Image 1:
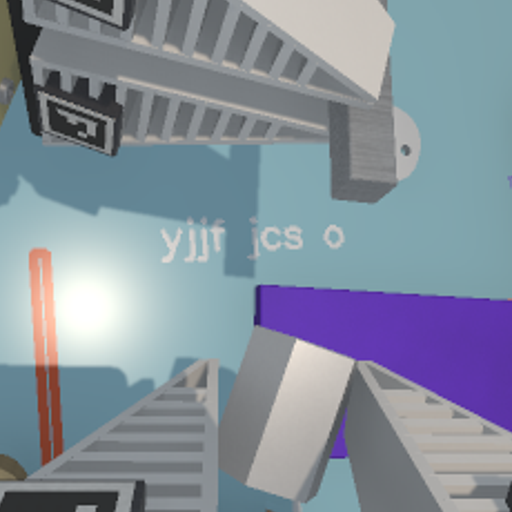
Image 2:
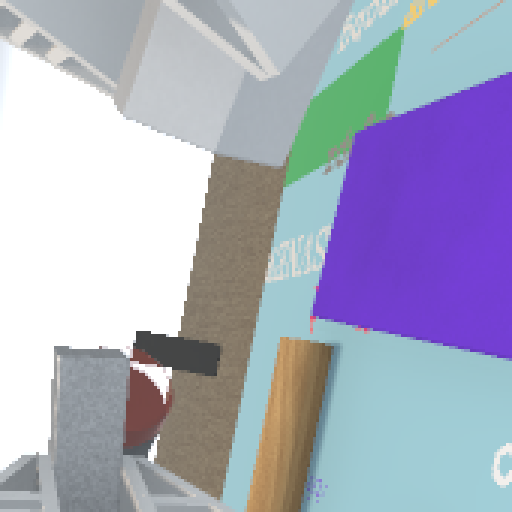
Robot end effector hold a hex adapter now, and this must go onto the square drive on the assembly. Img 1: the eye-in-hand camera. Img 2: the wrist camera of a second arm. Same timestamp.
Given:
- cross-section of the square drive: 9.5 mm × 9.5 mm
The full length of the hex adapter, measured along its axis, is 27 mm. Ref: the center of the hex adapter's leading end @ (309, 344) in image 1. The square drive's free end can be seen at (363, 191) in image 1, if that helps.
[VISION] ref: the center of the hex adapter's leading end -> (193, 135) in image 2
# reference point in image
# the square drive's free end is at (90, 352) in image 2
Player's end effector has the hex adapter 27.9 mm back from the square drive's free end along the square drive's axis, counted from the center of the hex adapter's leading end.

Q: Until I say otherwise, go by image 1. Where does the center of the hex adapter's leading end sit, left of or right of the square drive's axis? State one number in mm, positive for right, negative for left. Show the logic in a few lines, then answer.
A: Leading end at (309, 344), square drive at (363, 191)
Gap along the axis ≈ 27.9 mm
Pushed straight on, it lands at (307, 207)
Its miss has a component of 56.7 px left
Scale that way ≈ 5.2 px/mm
Offset = 56.7 / 5.2 = 10.9 mm
=> -10.9

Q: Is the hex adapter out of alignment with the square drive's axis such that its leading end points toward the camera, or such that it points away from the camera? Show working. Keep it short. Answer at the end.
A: If it were straight, the hex adapter would be seen about 81° from end-on
It's seen about 88° from end-on
Its tail end leans 88 - 81 = 7° away from the camera, so its leading end points toward the camera
=> Toward

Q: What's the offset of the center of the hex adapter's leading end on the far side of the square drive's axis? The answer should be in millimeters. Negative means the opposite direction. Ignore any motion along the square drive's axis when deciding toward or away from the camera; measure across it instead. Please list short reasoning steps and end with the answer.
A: Image 1: leading end at (309, 344), square drive at (363, 191)
Image 2: leading end at (193, 135), square drive at (90, 352)
Let g be the gap along the axis, d the offset away from image 1's camera, and s the offset to the right in image 1
s ≈ -10.9 mm
In image 1 it looks 27.8 mm out along the axis: 0.92 g + 0.4 d + 0.02 s = 27.8
In image 2 it looks 10.8 mm across the axis (right is positive): 0.86 d - 0.51 s = 10.8
Solving: g = 27.8 mm, d = 6.1 mm
=> 6.1

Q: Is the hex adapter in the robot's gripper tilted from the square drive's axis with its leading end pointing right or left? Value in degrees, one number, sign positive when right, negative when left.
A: 21
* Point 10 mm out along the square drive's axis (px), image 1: (365, 242)
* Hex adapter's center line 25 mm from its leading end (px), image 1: (265, 469)
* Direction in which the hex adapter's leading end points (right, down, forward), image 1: [0.34, -0.94, 0.05]
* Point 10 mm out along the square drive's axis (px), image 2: (94, 278)
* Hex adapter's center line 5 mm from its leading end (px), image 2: (209, 92)
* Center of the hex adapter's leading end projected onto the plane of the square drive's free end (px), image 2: (174, 364)
